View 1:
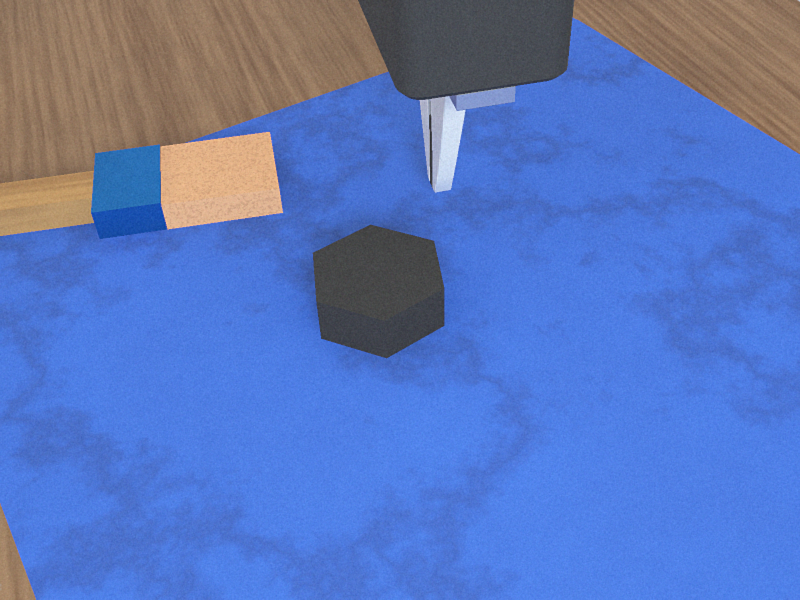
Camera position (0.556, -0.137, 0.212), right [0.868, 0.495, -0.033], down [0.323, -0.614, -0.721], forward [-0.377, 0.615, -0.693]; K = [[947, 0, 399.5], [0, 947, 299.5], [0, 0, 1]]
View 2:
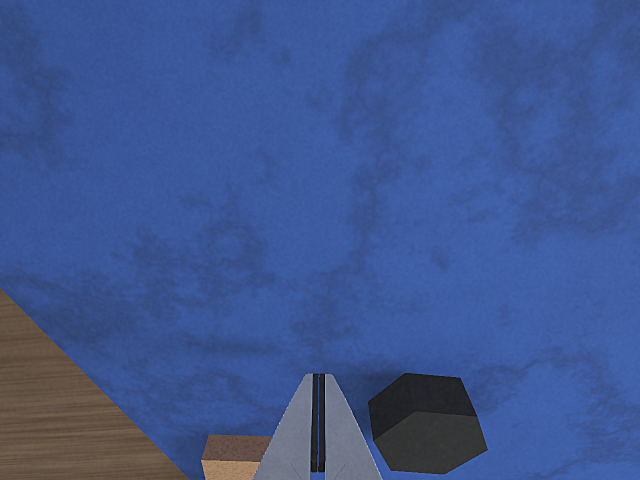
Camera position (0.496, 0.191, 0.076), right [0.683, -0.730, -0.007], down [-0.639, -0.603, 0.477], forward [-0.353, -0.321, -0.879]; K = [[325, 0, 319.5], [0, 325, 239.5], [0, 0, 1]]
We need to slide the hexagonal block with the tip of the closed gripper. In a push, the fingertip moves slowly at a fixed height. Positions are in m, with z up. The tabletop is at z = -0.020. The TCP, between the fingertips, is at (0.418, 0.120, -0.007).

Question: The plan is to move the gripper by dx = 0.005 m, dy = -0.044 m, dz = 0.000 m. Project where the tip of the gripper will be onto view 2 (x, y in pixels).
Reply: (404, 421)

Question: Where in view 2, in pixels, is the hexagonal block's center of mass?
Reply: (425, 424)

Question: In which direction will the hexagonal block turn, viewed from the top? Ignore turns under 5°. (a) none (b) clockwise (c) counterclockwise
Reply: a
